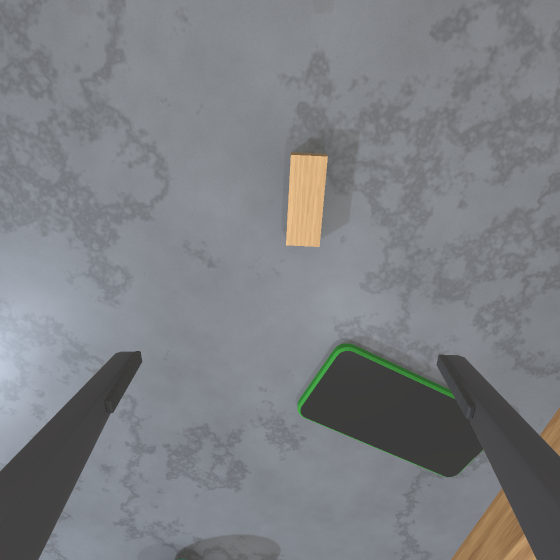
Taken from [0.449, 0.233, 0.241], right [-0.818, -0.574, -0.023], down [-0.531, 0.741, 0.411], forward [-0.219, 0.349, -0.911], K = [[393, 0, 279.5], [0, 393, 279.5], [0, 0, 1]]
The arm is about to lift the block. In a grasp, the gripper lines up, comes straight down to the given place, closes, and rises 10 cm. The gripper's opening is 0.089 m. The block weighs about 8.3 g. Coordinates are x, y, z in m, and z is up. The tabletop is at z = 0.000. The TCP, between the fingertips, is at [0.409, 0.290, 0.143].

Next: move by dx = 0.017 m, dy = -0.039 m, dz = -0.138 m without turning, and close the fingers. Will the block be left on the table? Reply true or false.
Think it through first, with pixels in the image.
Open fingertips: [227, 156] and [381, 156]
Their height above the table: 0.005 m
Way in: clear.
The fingers overlap it by 0.008 m from their tips.
Width at the pads: 0.019 m
Once gripped, the pads press on it head-on.
Weight: about 8.3 g
Center of mass: [305, 200], 0.026 m horizontally from the middle of where it's gripped
The pads can hold that.
Answer: false
